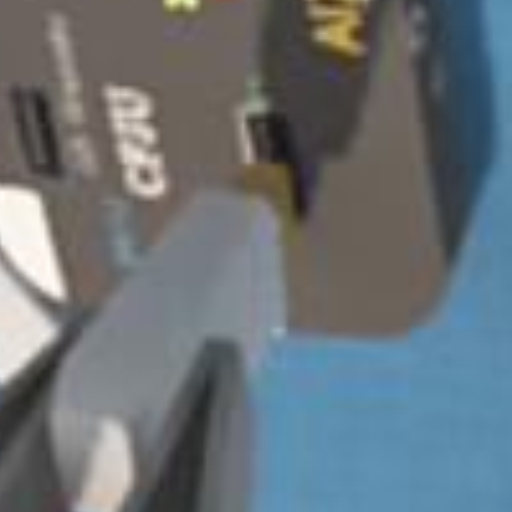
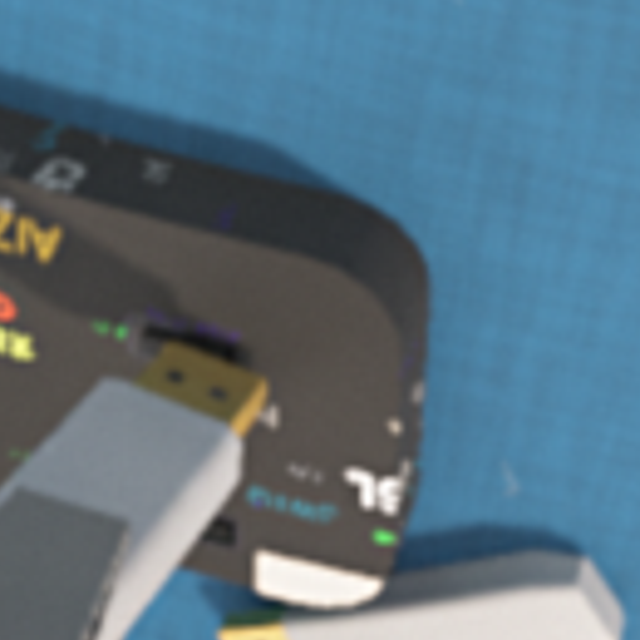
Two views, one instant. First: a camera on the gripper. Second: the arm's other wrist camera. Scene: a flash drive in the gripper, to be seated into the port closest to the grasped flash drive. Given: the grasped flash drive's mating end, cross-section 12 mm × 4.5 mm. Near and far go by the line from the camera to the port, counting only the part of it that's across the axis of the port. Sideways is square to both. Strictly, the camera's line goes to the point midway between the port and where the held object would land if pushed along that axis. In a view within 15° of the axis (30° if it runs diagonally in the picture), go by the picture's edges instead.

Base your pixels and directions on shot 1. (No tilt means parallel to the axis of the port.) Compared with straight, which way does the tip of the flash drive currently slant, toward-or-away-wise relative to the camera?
Away from the camera

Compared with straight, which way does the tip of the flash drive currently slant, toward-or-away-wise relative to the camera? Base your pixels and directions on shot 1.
Away from the camera

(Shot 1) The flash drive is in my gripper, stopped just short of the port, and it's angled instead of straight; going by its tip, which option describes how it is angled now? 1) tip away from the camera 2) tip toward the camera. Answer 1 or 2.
1

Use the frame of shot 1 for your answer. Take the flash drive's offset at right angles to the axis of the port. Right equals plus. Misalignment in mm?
2.5 mm

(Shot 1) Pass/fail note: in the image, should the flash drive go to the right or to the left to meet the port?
To the left

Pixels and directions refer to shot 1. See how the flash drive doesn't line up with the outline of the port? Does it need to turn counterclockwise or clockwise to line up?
counterclockwise

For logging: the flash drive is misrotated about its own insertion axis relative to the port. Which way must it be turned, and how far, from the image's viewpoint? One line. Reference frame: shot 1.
counterclockwise 4.4 degrees

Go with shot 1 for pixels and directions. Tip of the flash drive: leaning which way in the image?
Right

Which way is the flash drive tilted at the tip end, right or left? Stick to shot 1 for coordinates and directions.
Right

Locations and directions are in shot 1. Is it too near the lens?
No

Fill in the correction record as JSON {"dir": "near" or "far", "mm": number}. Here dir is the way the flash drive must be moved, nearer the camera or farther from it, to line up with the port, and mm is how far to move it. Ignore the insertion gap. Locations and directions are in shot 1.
{"dir": "near", "mm": 4.5}
